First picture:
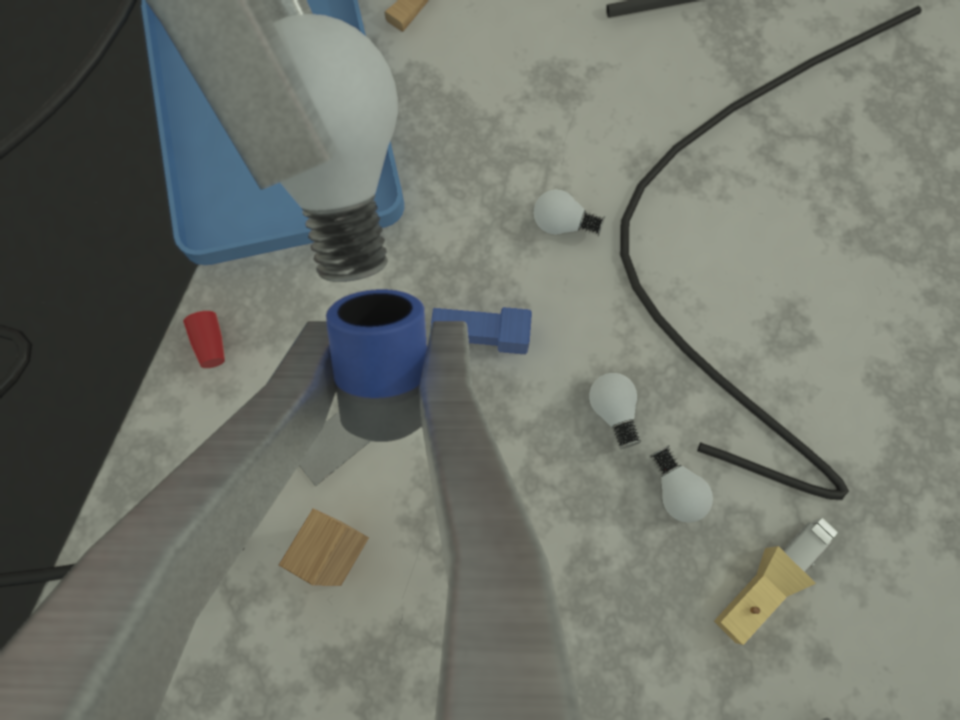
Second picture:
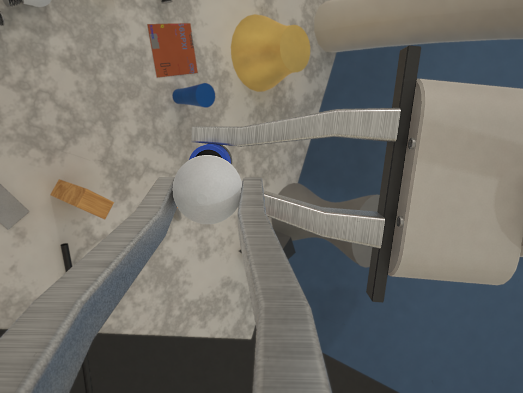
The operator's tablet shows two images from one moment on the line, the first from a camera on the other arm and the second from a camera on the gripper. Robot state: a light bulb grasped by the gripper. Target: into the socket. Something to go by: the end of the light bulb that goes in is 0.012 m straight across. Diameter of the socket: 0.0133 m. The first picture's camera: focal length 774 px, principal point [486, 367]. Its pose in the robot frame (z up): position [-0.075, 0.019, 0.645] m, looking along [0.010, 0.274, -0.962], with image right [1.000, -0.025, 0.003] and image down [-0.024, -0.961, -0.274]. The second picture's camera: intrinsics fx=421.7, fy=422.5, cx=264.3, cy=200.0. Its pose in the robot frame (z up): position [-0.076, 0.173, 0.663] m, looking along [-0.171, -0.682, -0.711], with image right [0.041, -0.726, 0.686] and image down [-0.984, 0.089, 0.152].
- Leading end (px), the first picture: [353, 268]
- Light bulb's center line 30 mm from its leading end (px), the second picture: [206, 192]
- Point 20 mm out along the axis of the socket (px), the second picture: [202, 170]
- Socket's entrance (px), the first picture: [375, 309]
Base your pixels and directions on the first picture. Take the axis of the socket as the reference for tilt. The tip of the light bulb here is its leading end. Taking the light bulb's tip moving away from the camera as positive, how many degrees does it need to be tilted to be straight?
3°
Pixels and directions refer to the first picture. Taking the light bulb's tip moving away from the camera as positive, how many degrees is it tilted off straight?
-3°
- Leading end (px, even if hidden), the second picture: [218, 173]
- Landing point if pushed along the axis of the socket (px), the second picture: [220, 170]
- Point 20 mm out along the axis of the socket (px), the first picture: [364, 200]
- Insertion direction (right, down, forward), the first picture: [0.01, 0.85, 0.52]
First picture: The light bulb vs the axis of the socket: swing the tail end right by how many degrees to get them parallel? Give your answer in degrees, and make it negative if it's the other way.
6
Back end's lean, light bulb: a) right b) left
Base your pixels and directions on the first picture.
b
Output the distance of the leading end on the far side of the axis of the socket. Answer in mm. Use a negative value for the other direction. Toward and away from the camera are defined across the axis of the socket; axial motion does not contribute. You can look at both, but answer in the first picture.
-5
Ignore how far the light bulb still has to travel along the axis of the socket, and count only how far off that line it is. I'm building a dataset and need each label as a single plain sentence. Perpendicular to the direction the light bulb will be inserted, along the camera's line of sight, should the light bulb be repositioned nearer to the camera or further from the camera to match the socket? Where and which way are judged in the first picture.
It should be repositioned further from the camera.
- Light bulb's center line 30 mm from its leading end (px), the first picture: [310, 76]
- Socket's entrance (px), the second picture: [208, 165]
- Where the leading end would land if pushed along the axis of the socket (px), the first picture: [359, 323]
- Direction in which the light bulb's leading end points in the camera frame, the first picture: [0.12, 0.87, 0.48]
